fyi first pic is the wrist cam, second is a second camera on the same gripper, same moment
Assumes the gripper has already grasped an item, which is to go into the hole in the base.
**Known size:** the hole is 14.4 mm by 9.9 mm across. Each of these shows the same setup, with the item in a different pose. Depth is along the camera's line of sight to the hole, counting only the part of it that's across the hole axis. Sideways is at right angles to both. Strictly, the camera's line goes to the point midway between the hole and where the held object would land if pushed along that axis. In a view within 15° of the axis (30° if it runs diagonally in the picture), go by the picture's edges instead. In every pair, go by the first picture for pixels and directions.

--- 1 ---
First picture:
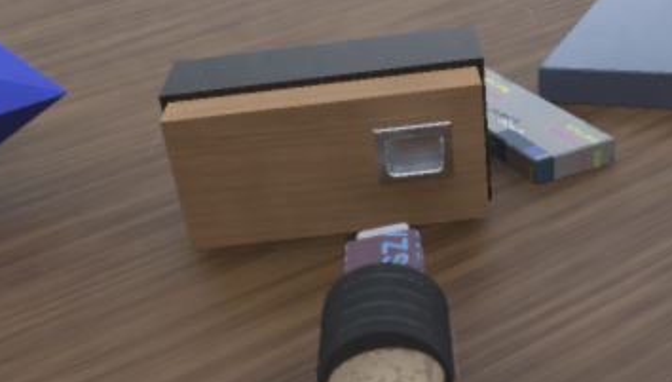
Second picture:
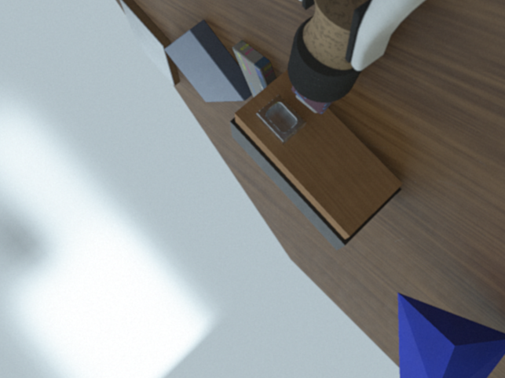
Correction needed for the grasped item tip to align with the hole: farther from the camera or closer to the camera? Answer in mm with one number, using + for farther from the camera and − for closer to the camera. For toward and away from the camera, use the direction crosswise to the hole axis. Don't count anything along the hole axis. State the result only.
-8.2
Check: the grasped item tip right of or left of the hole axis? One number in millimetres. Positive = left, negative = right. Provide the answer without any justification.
9.0
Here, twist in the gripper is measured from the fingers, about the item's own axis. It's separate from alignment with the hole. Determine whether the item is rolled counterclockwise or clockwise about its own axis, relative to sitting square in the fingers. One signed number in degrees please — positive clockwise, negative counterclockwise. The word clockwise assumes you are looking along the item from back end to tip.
-13
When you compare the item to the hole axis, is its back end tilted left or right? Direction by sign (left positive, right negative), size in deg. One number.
2
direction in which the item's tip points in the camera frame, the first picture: [0.00, -0.59, 0.81]

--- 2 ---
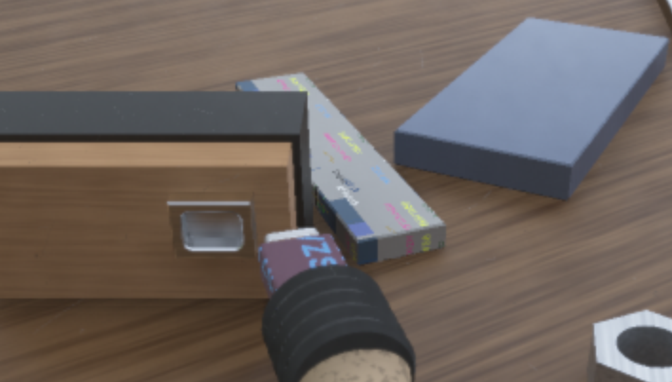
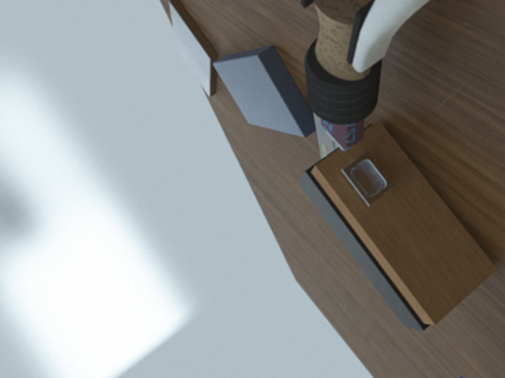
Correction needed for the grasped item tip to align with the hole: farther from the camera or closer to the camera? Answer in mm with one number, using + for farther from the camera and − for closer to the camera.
7.0
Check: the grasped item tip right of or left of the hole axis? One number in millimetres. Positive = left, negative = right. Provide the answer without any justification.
-19.1
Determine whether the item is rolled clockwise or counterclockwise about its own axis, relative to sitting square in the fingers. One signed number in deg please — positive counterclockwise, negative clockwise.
0
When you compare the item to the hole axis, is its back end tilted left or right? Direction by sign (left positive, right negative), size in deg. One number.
-17
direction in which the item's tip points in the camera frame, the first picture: [-0.29, -0.57, 0.77]

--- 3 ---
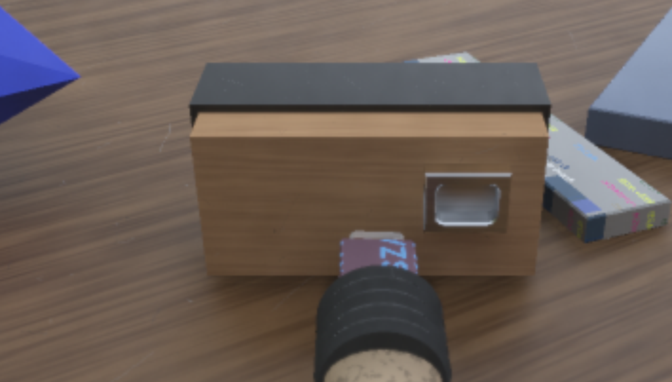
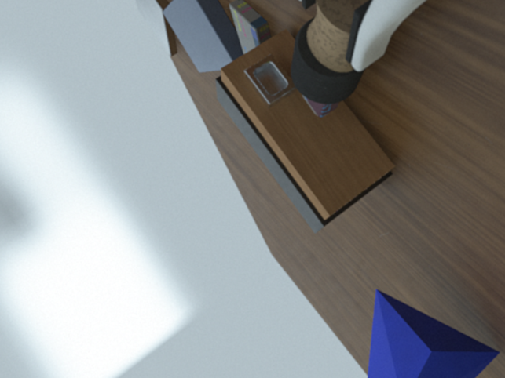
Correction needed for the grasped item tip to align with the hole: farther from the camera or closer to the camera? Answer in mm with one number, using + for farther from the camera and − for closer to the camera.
-8.0
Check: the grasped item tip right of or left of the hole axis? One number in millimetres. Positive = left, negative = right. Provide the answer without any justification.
22.2
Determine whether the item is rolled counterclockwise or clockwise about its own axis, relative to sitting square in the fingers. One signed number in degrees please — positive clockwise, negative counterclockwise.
3
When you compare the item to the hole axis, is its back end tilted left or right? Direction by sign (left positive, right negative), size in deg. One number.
-2
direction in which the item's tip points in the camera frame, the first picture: [-0.03, -0.57, 0.82]

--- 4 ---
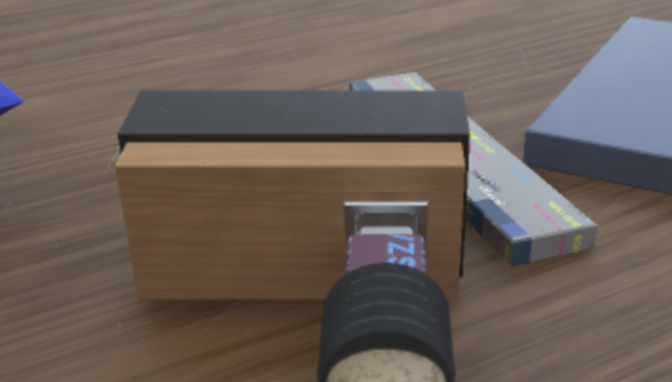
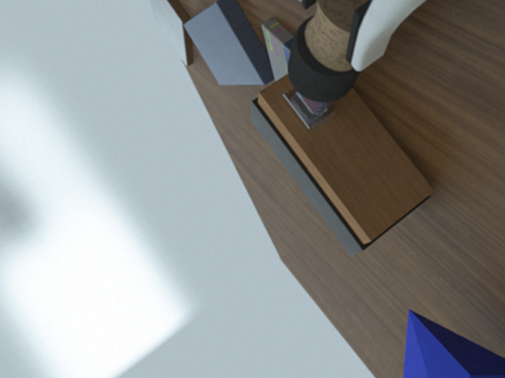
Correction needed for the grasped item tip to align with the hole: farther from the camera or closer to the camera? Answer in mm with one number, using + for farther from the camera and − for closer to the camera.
0.0
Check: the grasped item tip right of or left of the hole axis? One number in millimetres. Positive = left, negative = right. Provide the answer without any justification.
0.0
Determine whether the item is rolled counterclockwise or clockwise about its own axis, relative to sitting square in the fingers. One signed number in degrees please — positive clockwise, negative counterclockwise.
0
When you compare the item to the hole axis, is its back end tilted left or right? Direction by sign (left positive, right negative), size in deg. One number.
0
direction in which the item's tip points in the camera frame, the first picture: [0.00, -0.59, 0.81]

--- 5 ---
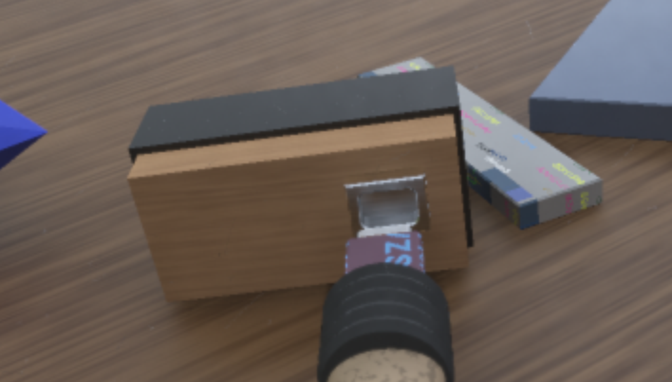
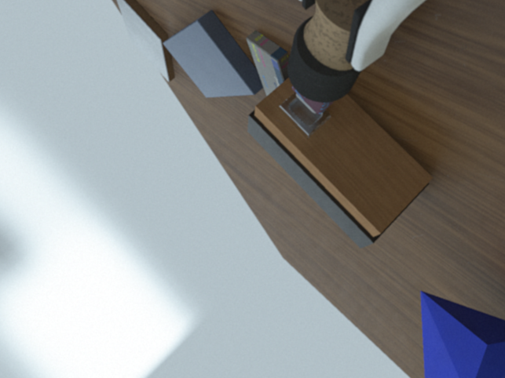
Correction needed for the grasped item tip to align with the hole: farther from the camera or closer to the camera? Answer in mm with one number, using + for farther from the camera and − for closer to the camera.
-0.2
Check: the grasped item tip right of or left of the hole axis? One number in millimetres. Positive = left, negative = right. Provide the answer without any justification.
0.7
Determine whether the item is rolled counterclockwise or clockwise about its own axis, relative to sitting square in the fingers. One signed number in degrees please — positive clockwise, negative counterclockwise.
-8
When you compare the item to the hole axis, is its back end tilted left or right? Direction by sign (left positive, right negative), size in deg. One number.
0
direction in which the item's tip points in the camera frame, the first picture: [0.00, -0.59, 0.81]

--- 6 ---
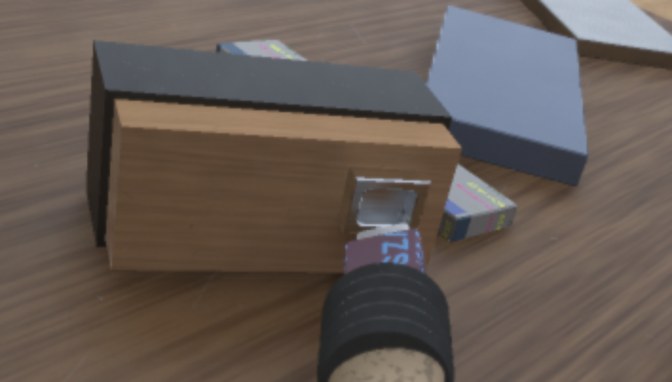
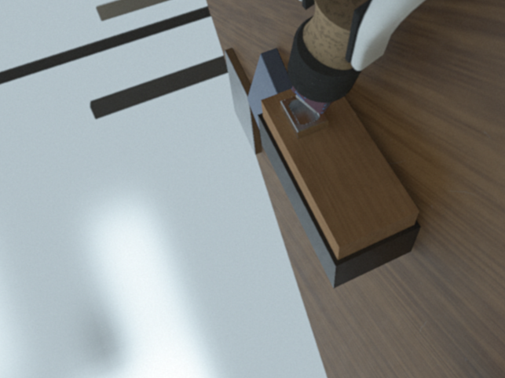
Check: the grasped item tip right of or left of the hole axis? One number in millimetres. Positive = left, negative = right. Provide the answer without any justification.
4.5
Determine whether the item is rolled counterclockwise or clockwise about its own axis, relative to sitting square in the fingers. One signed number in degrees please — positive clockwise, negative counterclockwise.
-13
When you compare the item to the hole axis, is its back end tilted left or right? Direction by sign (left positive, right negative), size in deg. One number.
14
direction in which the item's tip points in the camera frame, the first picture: [0.00, -0.59, 0.81]
